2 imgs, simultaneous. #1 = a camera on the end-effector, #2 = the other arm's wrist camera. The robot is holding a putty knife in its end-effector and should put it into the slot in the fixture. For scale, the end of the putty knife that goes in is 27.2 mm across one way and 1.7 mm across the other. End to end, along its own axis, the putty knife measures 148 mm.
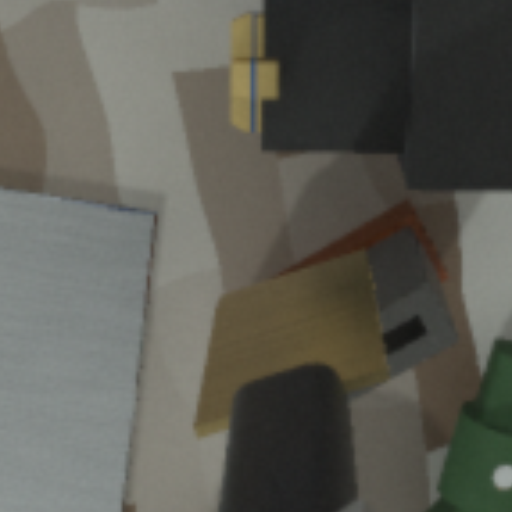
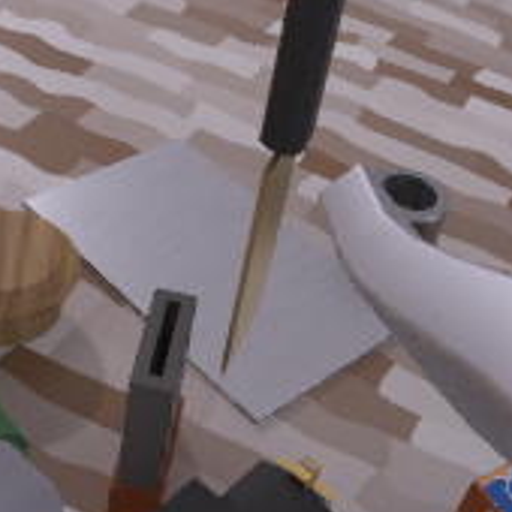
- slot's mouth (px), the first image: (352, 363)
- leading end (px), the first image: (292, 274)
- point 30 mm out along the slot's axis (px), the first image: (358, 420)
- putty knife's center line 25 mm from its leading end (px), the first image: (292, 314)
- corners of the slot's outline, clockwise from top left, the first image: (277, 393), (418, 314), (428, 333), (288, 411)
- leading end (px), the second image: (239, 343)
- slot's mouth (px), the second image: (165, 337)
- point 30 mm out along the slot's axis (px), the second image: (177, 256)
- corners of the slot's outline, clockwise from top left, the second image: (167, 299), (181, 302), (162, 377), (147, 374)
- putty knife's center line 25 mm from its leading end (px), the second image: (254, 277)
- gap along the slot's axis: 2.6 mm
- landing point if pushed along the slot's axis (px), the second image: (237, 350)
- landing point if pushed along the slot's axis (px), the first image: (292, 270)

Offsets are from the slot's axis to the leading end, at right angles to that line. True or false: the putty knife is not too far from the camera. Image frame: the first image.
True

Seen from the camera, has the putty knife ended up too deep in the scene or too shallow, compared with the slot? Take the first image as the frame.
Too shallow

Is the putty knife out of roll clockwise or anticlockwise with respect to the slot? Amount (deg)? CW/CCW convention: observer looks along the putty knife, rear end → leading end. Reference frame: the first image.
13 degrees clockwise

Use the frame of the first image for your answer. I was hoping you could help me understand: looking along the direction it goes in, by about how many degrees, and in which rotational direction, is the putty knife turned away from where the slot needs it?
13° clockwise

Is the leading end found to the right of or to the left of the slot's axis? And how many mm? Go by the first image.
9.8 mm left

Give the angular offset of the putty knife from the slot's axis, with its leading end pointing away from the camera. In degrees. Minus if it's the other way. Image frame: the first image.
0
